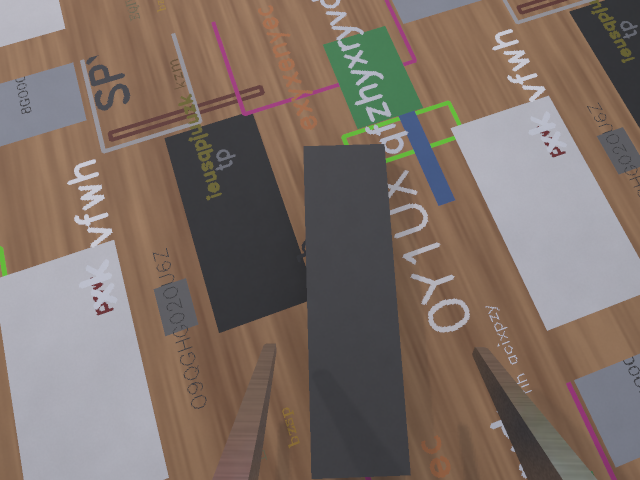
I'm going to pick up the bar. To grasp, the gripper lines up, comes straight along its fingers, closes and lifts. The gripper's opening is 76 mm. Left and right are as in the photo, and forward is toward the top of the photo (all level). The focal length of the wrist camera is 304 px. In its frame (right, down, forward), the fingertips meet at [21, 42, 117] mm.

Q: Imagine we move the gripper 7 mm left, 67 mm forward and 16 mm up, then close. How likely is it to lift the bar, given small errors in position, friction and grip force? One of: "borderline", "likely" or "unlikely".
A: unlikely

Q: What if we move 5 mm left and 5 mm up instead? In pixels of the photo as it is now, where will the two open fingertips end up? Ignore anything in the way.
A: [260, 349] and [465, 352]

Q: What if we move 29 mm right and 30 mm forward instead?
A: [350, 270] and [538, 273]

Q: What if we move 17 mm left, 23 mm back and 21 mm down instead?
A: [243, 395] and [416, 398]

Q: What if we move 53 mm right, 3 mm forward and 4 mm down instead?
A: [410, 337] and [599, 340]

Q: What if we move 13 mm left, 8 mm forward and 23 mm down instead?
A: [254, 321] and [417, 324]
